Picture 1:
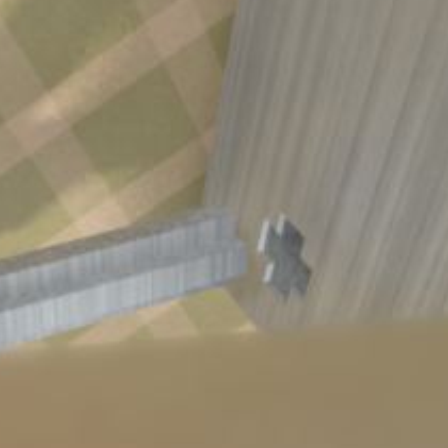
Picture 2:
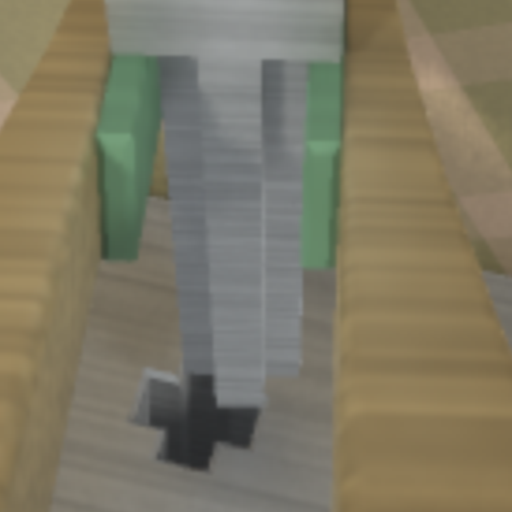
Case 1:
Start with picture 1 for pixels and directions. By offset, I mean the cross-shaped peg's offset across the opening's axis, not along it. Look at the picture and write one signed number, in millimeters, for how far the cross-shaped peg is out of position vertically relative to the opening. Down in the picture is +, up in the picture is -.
-3.6 mm
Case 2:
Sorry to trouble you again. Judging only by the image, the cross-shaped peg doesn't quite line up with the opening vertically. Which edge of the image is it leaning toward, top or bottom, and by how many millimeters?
Top, 3.6 mm
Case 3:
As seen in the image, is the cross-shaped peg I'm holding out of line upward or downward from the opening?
upward
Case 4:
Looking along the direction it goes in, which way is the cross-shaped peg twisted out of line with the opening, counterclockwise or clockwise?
It's twisted 11° counterclockwise out of line.
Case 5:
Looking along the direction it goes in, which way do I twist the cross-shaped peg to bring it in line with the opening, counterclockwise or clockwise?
Twist it 11° clockwise.
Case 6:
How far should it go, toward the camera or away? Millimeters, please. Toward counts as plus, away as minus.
-0.8 mm
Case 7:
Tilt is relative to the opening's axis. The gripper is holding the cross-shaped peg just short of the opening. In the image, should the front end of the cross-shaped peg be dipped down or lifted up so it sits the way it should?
down
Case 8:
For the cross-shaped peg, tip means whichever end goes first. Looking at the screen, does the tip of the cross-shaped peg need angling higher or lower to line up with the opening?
Lower
